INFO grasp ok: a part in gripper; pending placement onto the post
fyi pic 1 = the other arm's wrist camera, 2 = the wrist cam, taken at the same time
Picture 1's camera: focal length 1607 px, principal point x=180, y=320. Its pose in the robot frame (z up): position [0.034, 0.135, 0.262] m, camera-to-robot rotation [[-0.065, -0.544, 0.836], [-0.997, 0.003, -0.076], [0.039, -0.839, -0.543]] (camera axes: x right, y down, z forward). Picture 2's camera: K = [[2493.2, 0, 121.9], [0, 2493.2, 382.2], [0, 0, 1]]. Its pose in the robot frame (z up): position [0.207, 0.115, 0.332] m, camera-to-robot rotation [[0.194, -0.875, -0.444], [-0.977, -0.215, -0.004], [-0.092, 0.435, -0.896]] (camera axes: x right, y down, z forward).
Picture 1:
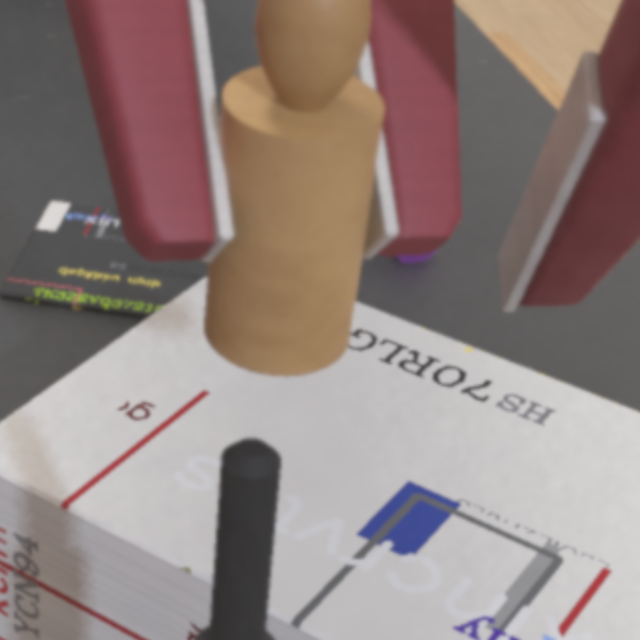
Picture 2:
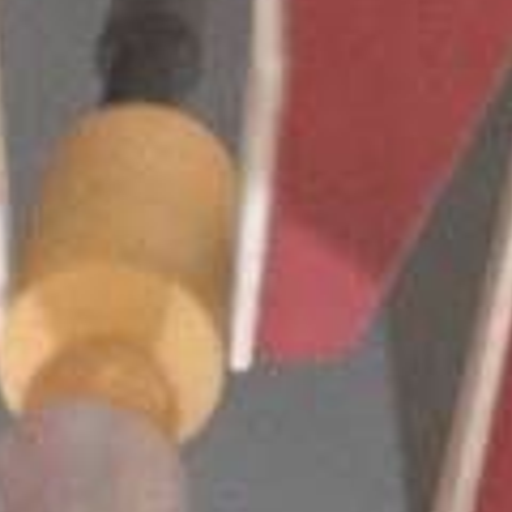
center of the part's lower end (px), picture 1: x=275, y=334
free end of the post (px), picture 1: x=252, y=447
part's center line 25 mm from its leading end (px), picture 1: x=306, y=71
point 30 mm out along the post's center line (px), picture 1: x=276, y=138
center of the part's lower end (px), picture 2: x=140, y=195
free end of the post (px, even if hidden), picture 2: x=119, y=175
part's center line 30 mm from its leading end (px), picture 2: x=96, y=433
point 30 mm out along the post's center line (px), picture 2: x=70, y=367
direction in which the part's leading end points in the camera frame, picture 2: [0.08, -0.48, 0.87]
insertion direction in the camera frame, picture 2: [0.09, -0.43, 0.90]
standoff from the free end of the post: 0.0099 m
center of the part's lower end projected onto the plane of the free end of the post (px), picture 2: x=153, y=140
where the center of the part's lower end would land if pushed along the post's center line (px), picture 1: x=268, y=426
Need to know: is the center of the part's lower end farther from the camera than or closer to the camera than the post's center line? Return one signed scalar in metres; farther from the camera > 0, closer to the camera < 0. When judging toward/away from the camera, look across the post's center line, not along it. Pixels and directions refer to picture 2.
-0.0030
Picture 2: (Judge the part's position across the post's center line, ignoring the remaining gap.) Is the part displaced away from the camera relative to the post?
No
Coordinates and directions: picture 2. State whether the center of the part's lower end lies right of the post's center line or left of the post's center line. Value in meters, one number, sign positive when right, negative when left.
0.0016
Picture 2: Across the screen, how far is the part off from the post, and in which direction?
1.6 mm to the right
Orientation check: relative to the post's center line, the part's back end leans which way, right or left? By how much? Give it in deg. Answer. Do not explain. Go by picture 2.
right, 1.1 degrees
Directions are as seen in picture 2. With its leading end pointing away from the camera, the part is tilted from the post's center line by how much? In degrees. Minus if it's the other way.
-2.9
